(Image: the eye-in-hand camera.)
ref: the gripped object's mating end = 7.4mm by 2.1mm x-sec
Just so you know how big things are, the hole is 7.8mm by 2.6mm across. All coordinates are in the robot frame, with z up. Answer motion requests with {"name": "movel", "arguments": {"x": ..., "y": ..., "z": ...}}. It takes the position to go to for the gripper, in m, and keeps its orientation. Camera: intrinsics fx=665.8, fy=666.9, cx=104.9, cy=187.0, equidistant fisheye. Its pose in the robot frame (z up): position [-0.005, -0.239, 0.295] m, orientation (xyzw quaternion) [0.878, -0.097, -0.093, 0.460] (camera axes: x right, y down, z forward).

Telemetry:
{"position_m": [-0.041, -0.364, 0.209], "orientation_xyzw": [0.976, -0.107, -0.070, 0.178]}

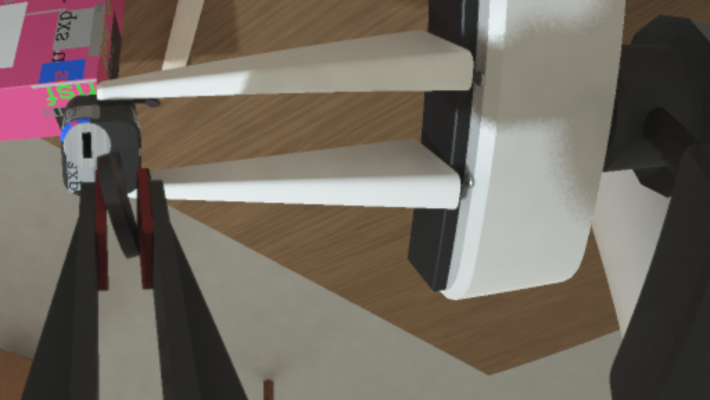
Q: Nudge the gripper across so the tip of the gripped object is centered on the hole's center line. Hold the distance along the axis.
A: {"name": "movel", "arguments": {"x": -0.049, "y": -0.361, "z": 0.209}}
